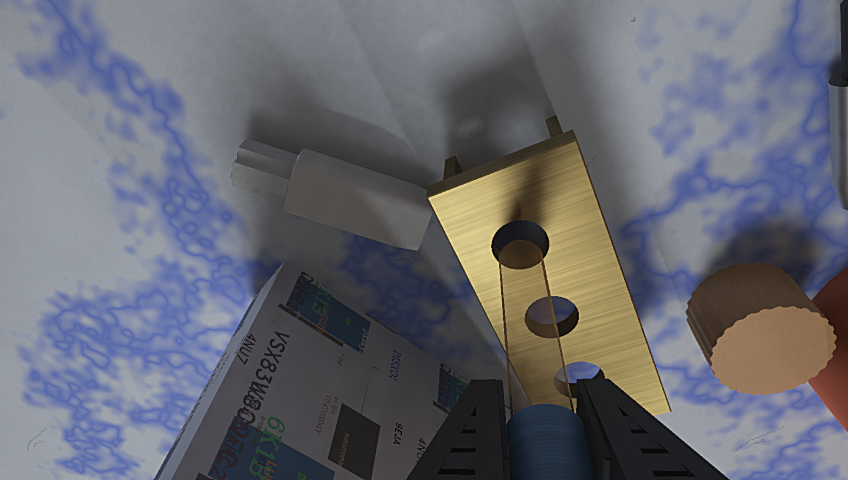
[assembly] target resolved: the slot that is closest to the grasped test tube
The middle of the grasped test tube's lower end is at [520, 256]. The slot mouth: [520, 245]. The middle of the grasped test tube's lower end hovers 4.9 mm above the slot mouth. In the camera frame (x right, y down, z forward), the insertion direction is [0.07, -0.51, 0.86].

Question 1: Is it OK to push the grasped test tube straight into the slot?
Yes. It's lined up and straight, so slide it straight in.
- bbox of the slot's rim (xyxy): [491, 220, 549, 269]
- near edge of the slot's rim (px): [516, 220]
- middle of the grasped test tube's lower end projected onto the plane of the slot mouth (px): [518, 245]
